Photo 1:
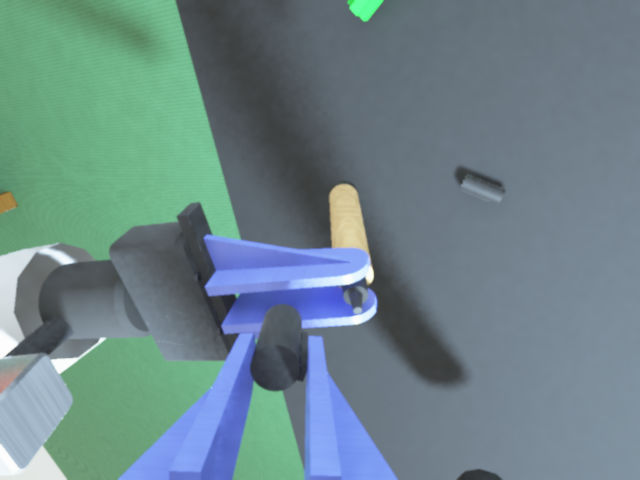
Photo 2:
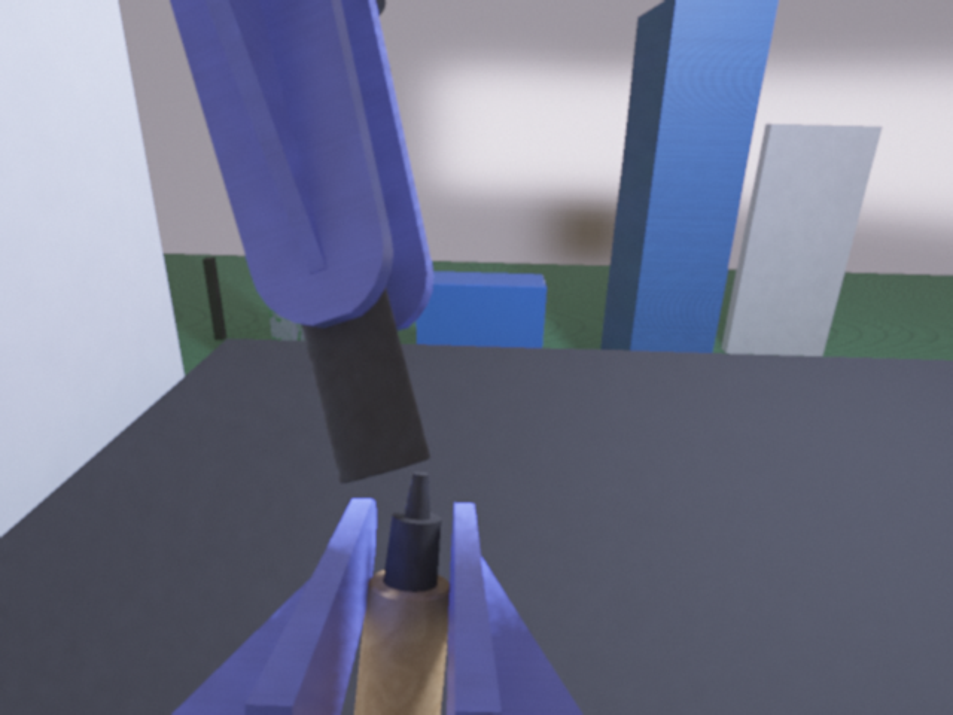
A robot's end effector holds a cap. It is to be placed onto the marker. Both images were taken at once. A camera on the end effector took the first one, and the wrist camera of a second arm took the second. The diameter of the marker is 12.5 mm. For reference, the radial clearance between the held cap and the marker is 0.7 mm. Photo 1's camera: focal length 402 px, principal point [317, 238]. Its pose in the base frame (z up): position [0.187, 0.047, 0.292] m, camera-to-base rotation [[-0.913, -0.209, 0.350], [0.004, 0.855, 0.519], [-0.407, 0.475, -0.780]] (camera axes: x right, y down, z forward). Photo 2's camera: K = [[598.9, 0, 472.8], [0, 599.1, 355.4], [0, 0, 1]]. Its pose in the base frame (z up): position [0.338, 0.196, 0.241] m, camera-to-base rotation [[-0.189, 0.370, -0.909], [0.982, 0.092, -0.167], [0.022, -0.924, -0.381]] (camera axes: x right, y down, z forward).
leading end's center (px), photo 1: [282, 322]
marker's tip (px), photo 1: [357, 310]
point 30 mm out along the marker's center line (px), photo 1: [364, 365]
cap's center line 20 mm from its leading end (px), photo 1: [279, 342]
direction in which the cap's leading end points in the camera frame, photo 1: [-0.02, -0.17, 0.99]
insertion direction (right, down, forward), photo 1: [0.00, -0.52, 0.85]
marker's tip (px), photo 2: [421, 473]
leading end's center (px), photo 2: [386, 470]
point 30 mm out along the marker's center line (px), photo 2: [434, 342]
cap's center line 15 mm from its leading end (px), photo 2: [365, 388]
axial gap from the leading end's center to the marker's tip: 5.6 mm
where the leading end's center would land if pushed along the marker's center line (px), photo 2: [383, 502]
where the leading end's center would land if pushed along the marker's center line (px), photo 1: [283, 313]
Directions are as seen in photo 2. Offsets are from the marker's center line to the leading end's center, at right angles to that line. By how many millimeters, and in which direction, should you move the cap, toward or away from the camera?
31.3 mm away from the camera
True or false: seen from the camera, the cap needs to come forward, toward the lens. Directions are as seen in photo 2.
False
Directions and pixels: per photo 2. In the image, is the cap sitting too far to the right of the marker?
No
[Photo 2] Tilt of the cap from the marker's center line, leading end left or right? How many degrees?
20° right
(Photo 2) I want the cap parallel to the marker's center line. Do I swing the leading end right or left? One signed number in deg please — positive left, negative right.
+20
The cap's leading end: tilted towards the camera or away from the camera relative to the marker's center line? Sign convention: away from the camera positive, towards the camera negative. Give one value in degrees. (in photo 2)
-7
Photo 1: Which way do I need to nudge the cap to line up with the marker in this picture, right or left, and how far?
Right, 32.0 mm
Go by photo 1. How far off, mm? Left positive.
32.0 mm
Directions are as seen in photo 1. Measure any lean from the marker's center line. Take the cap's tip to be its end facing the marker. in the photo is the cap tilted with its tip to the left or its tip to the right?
left
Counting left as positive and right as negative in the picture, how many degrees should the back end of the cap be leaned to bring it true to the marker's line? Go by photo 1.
2°
